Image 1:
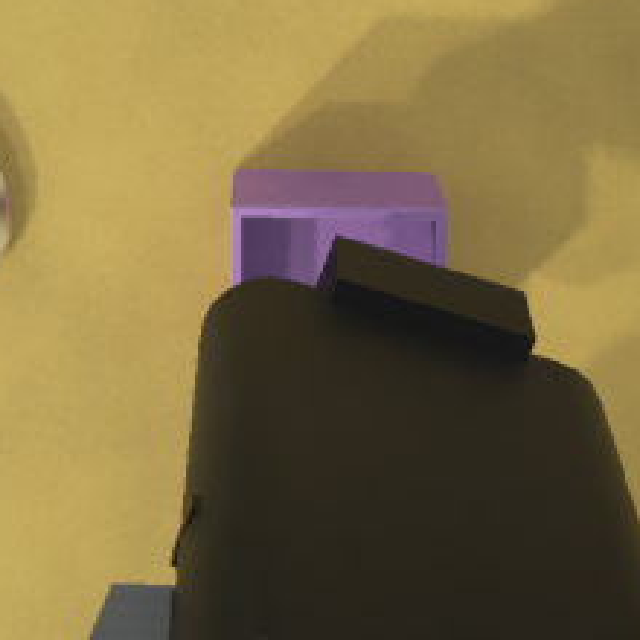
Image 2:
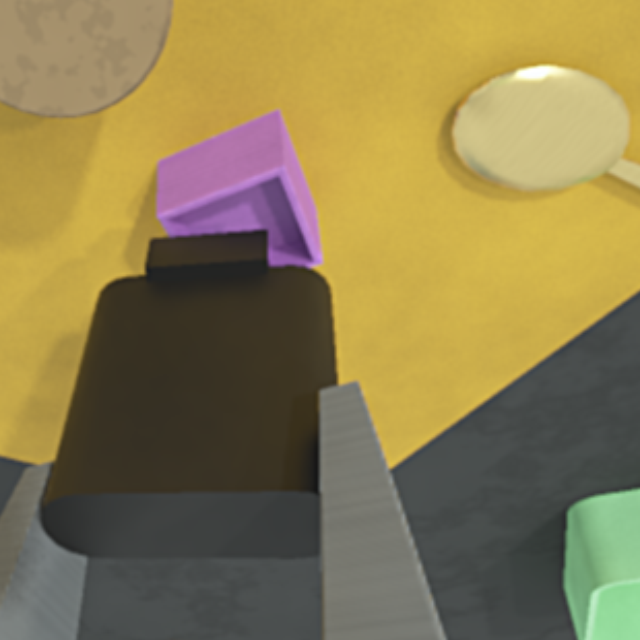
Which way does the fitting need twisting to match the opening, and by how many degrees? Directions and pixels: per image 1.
Counterclockwise, 17°
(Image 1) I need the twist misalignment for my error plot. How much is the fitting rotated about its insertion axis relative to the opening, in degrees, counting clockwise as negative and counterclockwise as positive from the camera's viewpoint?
-17°
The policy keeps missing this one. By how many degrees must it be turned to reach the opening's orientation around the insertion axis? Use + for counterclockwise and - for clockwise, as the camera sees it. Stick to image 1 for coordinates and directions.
17°
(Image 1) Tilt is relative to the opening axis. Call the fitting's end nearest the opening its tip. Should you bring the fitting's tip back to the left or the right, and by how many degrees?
The left, 2°
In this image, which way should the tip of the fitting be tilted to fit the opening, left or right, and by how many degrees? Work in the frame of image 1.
Left, 2 degrees
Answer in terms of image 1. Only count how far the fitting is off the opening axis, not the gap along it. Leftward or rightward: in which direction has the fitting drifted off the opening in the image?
Rightward
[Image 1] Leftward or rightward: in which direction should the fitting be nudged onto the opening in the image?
Leftward
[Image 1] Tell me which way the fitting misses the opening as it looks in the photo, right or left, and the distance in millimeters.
Right, 7.3 millimeters
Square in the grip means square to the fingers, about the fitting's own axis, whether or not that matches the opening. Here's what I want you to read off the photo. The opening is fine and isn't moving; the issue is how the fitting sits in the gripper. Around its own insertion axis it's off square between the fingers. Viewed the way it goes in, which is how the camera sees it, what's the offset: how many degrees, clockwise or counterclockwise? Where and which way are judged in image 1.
17 degrees clockwise
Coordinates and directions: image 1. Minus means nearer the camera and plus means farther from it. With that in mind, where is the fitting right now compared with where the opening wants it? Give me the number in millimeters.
+1.3 mm
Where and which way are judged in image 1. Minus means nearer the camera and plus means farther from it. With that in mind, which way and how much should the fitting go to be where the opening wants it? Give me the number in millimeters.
-1.3 mm
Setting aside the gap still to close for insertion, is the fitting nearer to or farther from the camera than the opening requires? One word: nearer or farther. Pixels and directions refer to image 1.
farther
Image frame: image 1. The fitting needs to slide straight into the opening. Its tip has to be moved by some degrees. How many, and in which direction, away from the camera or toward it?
11 degrees, away from the camera.
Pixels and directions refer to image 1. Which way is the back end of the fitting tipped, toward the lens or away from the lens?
Away from the lens
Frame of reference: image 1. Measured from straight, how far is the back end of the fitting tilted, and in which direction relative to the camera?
11°, away from the camera
